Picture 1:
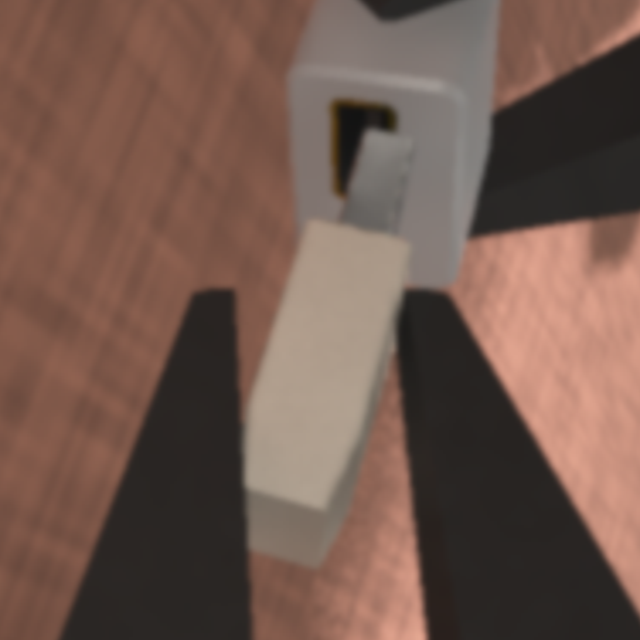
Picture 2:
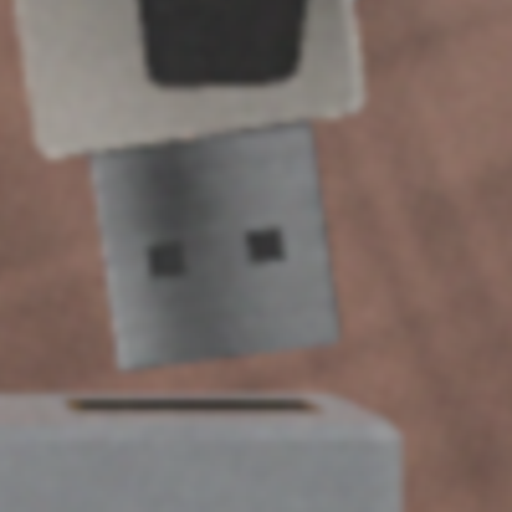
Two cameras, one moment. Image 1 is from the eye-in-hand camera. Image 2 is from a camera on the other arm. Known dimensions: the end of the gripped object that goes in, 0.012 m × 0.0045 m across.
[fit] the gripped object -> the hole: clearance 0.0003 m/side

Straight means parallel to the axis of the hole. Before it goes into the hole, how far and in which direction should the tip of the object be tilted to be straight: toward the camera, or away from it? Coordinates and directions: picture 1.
8° away from the camera

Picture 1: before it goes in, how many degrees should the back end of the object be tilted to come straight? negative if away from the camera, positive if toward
+8°

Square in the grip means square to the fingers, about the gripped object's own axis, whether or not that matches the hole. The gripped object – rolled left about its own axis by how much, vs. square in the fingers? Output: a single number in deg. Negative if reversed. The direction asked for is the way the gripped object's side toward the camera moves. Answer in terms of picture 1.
3

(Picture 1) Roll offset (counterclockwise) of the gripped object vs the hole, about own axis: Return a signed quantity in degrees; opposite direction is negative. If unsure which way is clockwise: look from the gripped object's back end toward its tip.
-6

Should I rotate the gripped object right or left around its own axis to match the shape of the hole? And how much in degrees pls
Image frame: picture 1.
Left, 6°

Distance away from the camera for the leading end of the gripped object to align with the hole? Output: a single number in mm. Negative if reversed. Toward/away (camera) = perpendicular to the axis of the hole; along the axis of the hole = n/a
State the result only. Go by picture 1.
2.0
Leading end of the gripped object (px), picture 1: (386, 169)
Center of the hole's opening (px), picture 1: (363, 153)
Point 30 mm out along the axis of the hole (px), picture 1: (284, 404)
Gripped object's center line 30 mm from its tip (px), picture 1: (301, 456)
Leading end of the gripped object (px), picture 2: (227, 355)
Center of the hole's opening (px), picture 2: (192, 406)
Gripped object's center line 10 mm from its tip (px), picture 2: (202, 173)
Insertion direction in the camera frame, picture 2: [0.00, 1.00, 0.06]
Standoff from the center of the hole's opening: 3.1 mm
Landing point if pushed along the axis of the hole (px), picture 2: (227, 411)
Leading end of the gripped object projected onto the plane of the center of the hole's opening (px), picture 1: (392, 146)
